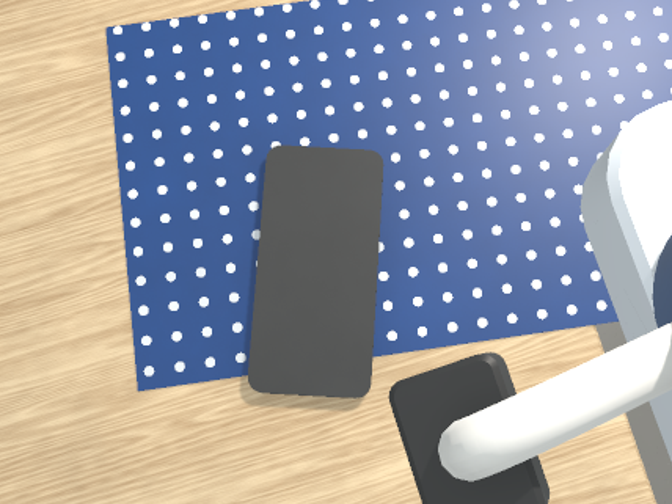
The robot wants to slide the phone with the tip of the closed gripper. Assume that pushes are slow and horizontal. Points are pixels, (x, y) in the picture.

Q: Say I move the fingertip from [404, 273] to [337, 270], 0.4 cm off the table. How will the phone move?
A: It slides along with almost no turn.
